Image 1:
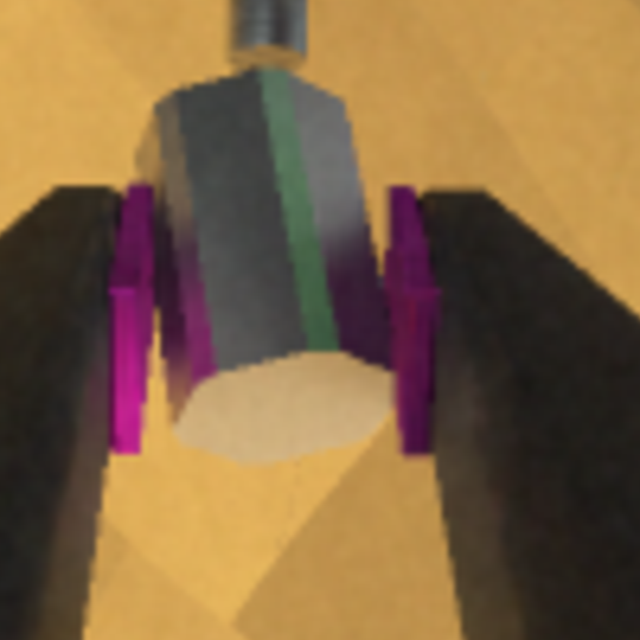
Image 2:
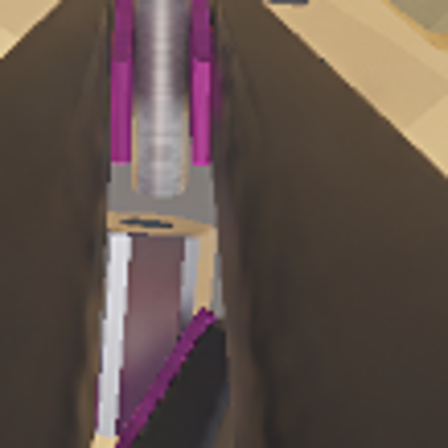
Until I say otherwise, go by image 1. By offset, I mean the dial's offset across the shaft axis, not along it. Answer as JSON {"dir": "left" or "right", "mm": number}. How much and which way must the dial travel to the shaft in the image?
{"dir": "right", "mm": 1.8}
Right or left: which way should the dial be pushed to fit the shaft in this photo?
It should be pushed to the right.
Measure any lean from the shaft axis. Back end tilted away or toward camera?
toward
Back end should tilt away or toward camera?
away
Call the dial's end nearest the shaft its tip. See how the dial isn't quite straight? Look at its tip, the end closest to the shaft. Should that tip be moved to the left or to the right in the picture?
Right
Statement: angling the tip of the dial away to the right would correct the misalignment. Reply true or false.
true
